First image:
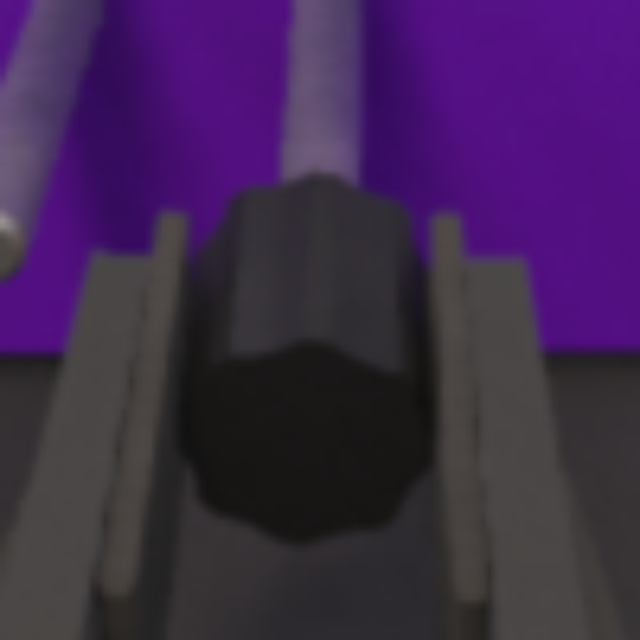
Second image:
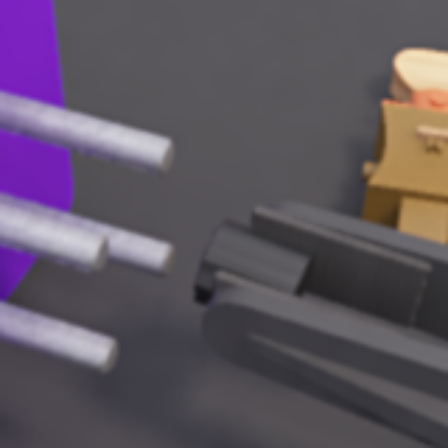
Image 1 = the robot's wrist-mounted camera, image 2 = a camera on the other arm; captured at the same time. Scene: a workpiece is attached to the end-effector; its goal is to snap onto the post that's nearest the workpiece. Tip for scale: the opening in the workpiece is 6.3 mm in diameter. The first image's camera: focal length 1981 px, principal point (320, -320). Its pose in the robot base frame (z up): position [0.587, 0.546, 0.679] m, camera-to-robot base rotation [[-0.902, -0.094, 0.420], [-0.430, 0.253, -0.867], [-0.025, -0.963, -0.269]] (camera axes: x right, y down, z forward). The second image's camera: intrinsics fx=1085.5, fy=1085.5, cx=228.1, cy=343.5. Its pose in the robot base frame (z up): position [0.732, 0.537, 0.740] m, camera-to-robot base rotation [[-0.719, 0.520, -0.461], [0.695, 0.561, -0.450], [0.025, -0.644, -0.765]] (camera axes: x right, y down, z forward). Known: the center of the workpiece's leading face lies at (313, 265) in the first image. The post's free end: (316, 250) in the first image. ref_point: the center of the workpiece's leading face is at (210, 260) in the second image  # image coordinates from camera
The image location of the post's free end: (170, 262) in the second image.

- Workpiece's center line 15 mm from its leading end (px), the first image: (305, 426)
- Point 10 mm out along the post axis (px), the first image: (313, 332)
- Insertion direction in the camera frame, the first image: [0.02, -0.27, 0.96]
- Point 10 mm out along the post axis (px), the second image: (222, 278)
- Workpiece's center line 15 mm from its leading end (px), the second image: (290, 291)
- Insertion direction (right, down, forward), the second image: [-0.93, -0.30, 0.22]
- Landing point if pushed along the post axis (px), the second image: (169, 247)
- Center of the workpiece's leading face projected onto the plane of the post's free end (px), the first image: (316, 205)
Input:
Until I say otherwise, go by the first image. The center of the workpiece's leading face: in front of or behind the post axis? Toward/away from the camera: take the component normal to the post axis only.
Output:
In front
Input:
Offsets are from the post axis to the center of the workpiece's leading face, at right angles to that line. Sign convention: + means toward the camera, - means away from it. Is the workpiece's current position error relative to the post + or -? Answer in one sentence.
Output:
The error is +.
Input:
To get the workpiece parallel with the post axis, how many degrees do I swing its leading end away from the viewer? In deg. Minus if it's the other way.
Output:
6
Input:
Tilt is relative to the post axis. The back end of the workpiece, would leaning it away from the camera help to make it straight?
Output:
No
